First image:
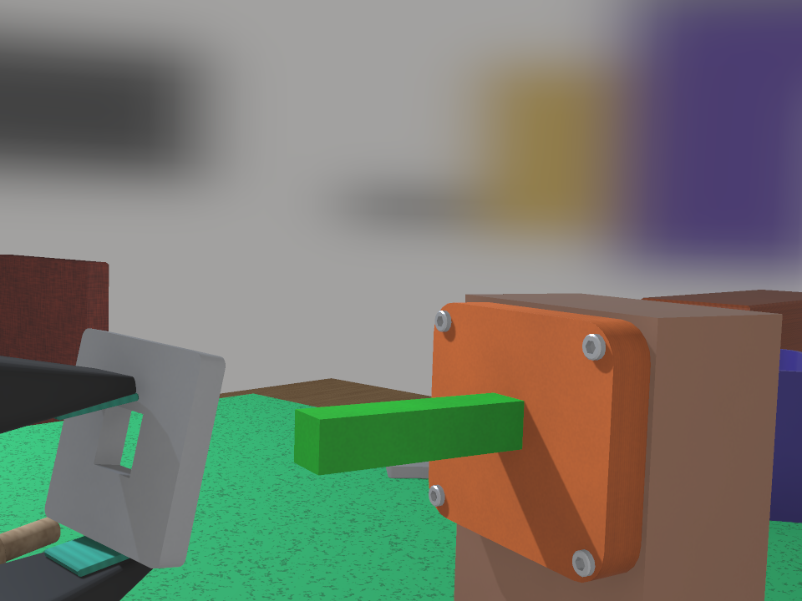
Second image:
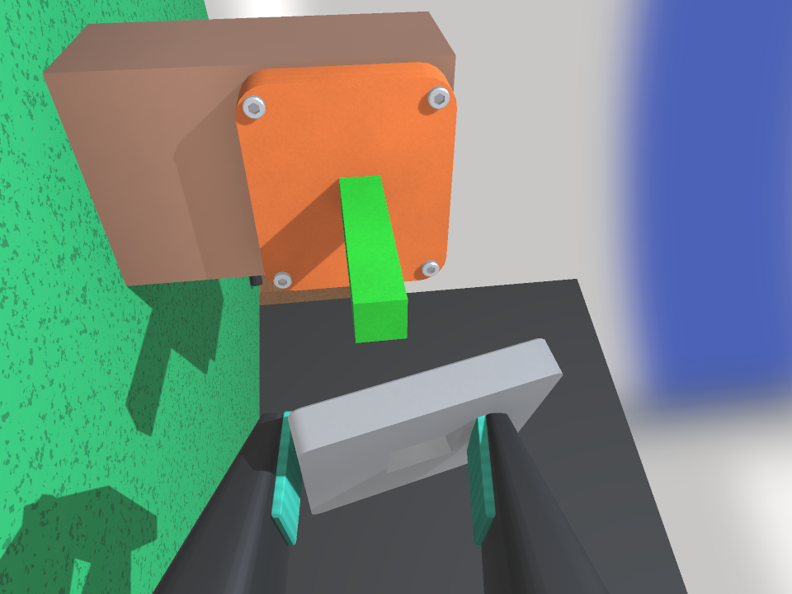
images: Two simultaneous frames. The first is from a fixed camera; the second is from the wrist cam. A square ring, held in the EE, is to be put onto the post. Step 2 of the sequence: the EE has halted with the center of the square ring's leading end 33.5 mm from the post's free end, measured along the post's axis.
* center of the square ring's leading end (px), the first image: (144, 441)
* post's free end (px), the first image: (306, 441)
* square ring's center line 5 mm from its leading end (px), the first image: (123, 439)
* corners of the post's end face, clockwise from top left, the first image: (295, 409), (319, 419), (318, 475), (293, 462)
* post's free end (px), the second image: (381, 321)
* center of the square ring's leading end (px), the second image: (410, 418)
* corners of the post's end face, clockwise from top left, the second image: (353, 304), (407, 299), (407, 338), (355, 343)
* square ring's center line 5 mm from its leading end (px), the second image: (420, 445)
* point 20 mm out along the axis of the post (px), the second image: (391, 389)
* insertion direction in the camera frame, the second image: [-0.13, -0.65, 0.75]
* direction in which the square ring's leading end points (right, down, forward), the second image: [-0.33, -0.82, 0.47]
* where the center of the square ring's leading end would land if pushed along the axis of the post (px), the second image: (388, 296)
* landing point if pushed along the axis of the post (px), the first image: (291, 427)
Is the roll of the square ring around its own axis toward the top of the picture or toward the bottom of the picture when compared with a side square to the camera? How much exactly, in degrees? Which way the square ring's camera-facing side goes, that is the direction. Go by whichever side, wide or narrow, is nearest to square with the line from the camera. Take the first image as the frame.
9° down
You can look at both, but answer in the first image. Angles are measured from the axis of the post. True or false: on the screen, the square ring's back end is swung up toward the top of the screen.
True
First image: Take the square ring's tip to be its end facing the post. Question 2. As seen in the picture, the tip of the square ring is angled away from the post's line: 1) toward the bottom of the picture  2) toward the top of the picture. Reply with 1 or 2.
1
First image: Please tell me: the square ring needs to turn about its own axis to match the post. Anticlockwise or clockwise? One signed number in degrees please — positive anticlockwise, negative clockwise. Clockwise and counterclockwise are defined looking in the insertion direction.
0
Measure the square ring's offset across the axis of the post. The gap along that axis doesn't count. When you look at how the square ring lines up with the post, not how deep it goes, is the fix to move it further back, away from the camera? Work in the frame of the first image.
No
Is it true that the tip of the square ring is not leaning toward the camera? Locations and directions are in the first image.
Yes
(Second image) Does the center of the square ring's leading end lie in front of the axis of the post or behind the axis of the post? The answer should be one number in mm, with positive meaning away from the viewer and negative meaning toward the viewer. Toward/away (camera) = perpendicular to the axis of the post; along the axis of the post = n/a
-7.3
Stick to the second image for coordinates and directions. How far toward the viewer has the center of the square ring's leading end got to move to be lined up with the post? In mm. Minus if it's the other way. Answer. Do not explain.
-7.3
